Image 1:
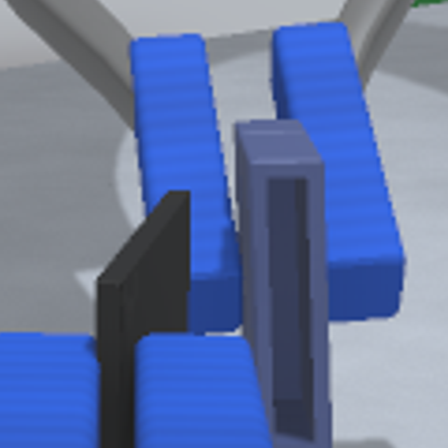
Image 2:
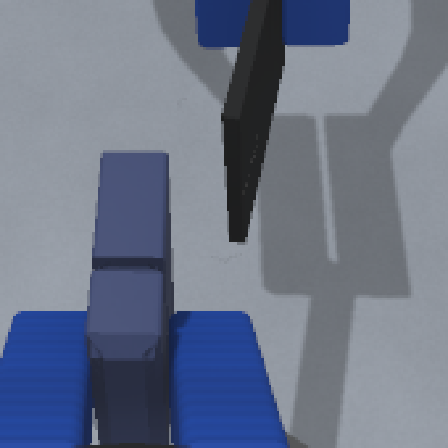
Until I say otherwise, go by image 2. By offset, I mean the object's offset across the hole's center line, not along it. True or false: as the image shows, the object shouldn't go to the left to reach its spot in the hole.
False
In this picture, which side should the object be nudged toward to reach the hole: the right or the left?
It should be nudged toward the left.
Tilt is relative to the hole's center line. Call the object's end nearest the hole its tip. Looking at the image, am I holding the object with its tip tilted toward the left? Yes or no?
Yes
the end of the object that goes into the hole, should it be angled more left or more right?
right
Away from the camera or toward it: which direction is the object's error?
Toward the camera.
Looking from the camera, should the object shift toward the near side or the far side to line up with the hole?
Far side
